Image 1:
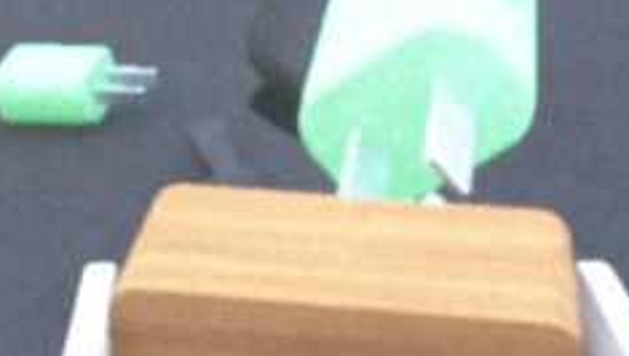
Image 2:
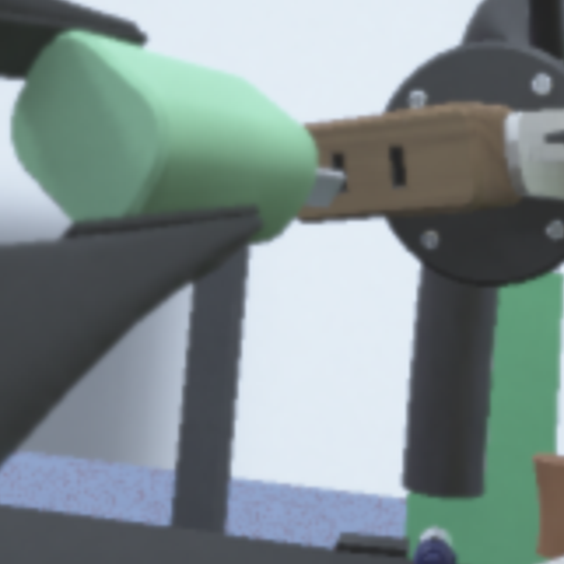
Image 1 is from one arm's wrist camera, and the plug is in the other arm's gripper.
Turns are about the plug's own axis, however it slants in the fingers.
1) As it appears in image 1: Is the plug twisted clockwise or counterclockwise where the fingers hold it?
clockwise

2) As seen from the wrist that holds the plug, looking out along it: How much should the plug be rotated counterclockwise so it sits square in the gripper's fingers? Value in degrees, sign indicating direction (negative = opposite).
-18

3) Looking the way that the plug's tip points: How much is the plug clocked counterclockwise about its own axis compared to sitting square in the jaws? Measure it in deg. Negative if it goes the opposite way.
18

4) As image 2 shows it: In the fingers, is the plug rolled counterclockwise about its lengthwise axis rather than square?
yes
